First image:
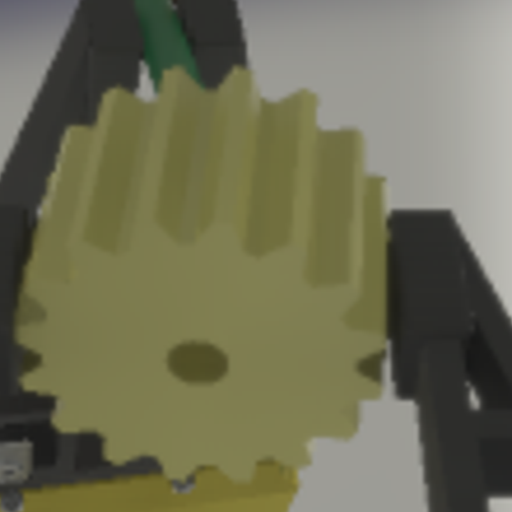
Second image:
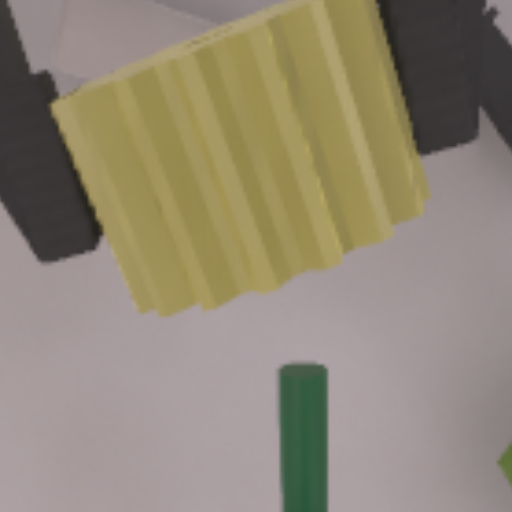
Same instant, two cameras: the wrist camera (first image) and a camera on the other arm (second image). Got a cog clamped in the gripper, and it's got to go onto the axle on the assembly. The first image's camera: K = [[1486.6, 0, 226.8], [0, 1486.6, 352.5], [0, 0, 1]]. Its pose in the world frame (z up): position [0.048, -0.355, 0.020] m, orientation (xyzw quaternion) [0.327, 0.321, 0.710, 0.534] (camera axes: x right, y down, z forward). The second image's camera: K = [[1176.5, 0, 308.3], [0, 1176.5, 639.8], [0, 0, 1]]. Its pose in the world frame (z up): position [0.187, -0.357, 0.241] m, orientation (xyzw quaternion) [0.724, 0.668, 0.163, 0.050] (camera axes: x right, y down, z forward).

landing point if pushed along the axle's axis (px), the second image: (283, 356)
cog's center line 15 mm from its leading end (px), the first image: (205, 304)
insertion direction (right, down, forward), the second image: [0.02, 0.87, 0.50]
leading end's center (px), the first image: (218, 207)
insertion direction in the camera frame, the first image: [-0.24, -0.71, 0.66]
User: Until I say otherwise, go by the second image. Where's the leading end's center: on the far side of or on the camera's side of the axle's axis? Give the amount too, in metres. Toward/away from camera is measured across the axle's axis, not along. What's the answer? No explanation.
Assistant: 0.0053 m to the far side
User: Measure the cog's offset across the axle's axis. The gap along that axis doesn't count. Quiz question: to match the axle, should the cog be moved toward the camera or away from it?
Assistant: Toward it
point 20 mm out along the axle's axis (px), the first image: (251, 288)
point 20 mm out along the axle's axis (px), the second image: (298, 189)
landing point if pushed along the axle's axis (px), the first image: (192, 134)
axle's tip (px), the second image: (302, 369)
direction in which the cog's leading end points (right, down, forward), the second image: [0.33, 0.81, 0.48]
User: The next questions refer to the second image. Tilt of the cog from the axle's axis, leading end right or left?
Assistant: right
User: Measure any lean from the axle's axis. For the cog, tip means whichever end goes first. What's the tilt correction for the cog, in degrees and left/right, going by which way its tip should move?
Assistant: 19° left
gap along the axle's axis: 0.0126 m
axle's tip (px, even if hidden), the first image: (208, 170)
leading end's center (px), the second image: (280, 249)
